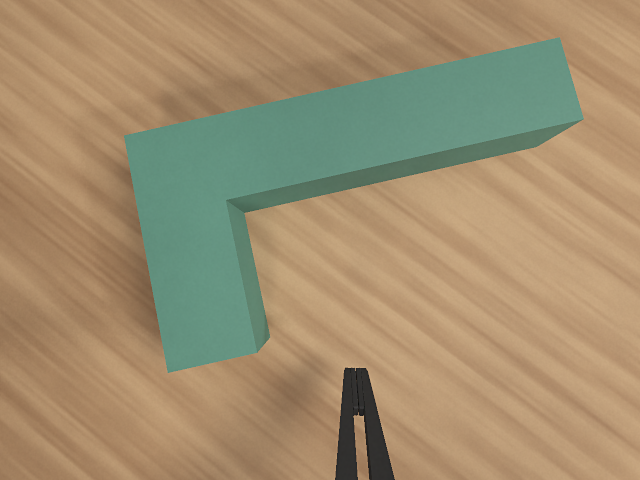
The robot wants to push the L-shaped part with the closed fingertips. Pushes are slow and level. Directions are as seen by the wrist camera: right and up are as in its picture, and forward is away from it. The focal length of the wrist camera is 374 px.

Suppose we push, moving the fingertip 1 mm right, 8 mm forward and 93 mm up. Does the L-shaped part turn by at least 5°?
Yes

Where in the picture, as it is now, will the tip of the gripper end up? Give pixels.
(356, 103)

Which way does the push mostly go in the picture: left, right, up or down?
up
